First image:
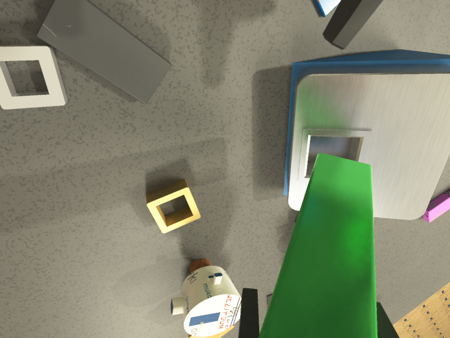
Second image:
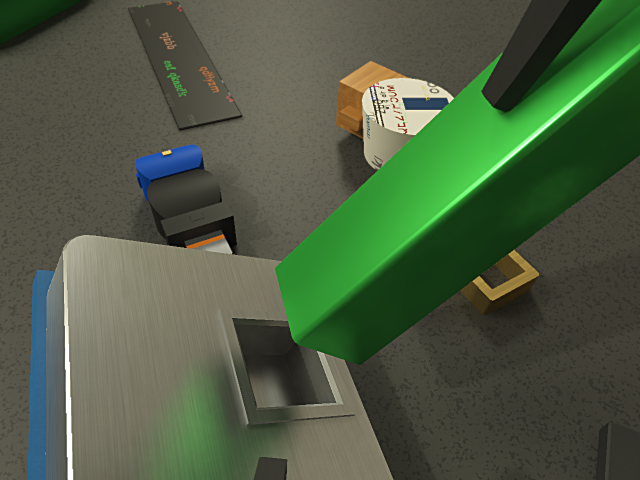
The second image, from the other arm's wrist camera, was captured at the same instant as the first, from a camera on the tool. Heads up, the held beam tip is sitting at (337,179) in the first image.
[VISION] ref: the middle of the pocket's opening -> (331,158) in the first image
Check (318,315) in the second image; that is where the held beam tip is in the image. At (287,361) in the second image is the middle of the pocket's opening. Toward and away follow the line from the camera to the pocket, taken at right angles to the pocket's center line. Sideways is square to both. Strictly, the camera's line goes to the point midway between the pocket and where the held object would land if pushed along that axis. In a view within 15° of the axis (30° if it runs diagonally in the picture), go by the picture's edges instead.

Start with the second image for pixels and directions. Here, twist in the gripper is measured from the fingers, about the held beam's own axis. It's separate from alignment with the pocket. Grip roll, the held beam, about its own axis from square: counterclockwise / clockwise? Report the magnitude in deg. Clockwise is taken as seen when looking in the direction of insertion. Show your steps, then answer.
Across its tip, its midline runs from (307,279) to (330,355)
Square in the fingers, that would run from (307,279) to (330,355)
So it's rolled about 0°
=> 0 deg
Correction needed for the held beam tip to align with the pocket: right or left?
Right
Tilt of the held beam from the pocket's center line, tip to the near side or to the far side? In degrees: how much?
Near side, 10 deg
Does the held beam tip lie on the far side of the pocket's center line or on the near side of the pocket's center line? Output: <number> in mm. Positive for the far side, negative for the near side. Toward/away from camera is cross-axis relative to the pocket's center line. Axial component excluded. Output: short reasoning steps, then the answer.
The second image: tip at (318,315), pocket at (287,361)
The first image: tip at (337,179), pocket at (331,158)
Let g be the gap along the axis, d the offset away from the second image's camera, and s the offset to the right in the second image
s ≈ -2.1 mm
In the second image it looks 16.8 mm out along the axis: 0.71 g + 0.7 d + 0.01 s = 16.8
In the first image it looks -0.1 mm across the axis (right is positive): -0.95 d - 0.32 s = -0.1
Solving: g = 22.9 mm, d = 0.8 mm
=> 0.8
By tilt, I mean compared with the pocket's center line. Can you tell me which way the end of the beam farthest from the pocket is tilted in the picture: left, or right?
Right
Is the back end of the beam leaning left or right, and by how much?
Right, 8°
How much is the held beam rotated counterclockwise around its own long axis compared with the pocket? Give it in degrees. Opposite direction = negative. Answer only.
-7
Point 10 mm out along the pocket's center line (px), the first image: (333,166)
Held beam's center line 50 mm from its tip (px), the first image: (328,235)
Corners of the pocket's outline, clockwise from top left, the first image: (310,136), (360,138), (351,179), (306,176)
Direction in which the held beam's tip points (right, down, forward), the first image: [0.41, -0.48, 0.77]
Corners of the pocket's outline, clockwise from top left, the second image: (236,321), (310,325), (338,400), (259,405)
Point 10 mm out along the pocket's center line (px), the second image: (302,344)
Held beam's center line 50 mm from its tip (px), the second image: (440,212)
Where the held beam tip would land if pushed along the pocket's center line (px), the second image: (284,355)
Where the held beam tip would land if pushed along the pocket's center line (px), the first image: (332,161)
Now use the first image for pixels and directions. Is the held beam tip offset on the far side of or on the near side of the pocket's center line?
Far side
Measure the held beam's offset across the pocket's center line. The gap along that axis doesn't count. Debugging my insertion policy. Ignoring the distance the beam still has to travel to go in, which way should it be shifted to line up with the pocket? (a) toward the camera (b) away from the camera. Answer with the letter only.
a
